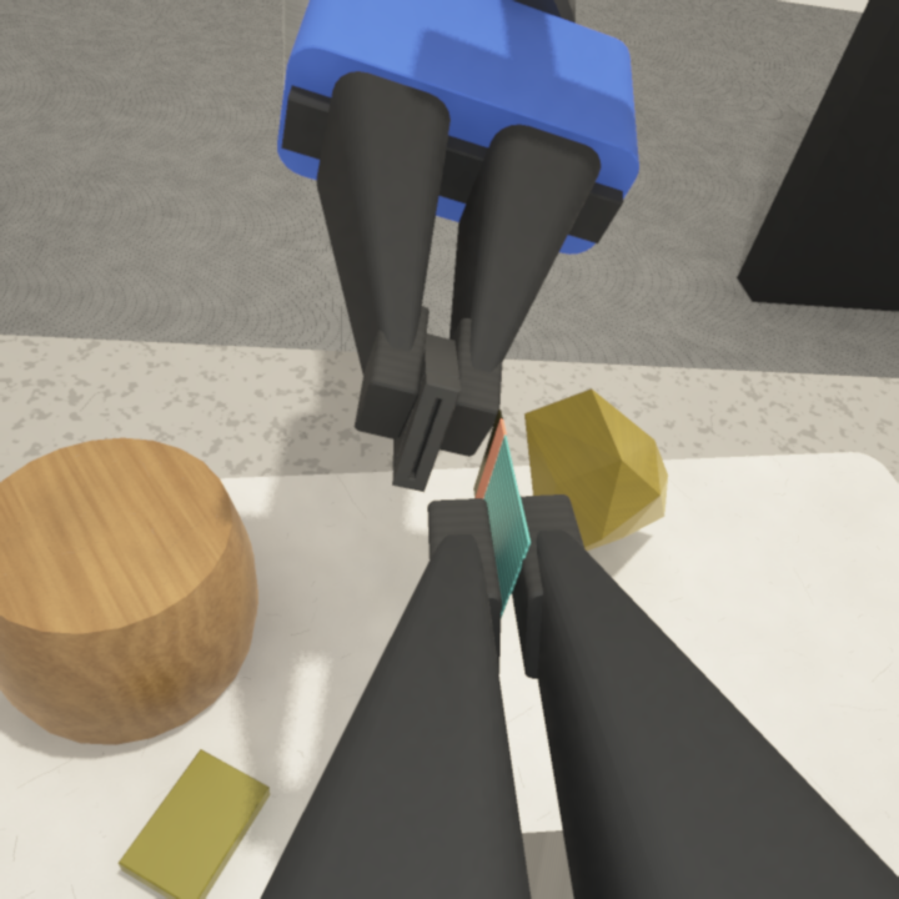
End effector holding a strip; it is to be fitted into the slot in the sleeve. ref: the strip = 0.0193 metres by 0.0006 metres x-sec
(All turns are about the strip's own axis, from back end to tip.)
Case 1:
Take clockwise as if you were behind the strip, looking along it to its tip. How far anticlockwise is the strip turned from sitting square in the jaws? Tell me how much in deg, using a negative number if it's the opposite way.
-15
